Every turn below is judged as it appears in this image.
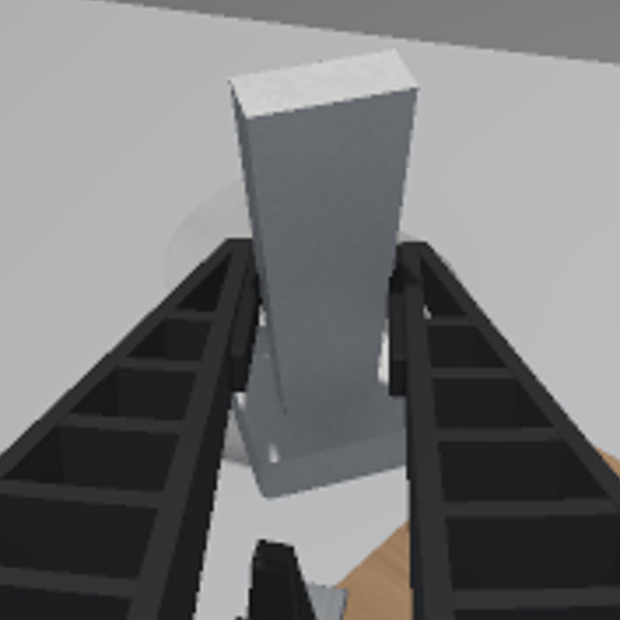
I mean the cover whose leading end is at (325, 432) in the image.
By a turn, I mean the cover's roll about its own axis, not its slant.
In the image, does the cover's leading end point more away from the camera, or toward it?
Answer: away
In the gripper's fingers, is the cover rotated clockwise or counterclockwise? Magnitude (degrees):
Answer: counterclockwise, 19 degrees
